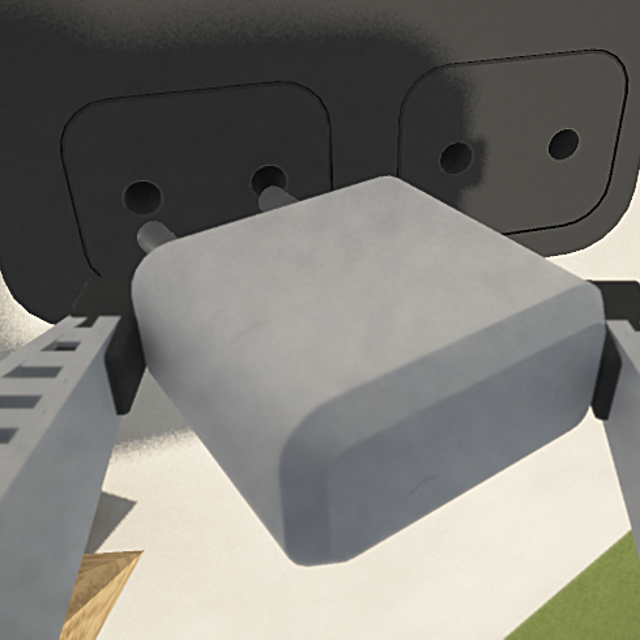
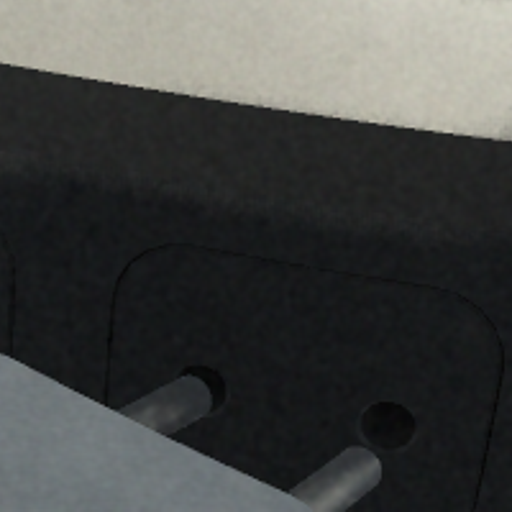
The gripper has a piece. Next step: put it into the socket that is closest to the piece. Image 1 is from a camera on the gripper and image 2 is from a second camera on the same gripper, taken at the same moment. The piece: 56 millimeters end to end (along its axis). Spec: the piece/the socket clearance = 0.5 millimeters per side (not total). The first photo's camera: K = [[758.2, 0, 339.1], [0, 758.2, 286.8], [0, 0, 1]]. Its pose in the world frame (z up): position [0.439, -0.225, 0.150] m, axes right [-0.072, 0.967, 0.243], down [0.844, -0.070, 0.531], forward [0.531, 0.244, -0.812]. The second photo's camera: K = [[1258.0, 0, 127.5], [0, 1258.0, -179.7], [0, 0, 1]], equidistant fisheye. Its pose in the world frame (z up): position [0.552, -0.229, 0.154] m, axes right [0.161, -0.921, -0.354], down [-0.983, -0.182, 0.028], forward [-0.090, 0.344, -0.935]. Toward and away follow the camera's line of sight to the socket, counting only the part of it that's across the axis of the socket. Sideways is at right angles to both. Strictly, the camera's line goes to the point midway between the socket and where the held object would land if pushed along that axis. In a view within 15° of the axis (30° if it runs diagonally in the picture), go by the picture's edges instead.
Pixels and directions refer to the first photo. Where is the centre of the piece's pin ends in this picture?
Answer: [212, 215]
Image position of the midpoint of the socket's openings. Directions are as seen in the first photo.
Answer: [207, 191]
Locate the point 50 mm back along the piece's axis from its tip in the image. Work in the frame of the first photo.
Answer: [437, 402]
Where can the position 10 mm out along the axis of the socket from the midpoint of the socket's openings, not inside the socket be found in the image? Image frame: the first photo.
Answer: [214, 221]
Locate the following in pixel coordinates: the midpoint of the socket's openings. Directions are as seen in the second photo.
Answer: [292, 409]
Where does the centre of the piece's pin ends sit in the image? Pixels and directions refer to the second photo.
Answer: [277, 429]
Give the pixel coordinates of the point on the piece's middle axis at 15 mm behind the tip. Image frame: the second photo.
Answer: [175, 493]
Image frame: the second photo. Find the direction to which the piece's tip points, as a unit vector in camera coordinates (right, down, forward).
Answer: [0.65, -0.01, 0.76]
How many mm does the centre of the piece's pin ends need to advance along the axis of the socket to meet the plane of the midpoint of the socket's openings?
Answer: 6.1 mm
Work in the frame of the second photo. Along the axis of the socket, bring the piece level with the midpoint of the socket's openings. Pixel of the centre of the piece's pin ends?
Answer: [293, 400]
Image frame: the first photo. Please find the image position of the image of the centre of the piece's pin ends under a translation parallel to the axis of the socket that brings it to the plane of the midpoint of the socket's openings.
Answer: [208, 197]
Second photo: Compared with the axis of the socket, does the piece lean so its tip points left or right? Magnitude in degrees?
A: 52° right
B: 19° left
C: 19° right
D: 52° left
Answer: C
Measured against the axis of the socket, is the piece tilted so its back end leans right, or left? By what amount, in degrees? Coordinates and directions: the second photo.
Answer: left, 19°
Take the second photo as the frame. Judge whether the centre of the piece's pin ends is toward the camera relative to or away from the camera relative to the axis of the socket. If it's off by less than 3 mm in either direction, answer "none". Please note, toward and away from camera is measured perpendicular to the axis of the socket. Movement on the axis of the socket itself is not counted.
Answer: none
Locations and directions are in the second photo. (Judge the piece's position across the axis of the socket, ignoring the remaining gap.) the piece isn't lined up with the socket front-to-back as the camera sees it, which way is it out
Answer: forward, toward the camera
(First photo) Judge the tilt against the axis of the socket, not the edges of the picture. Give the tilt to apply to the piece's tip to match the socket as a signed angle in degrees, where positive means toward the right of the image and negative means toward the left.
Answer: +20°
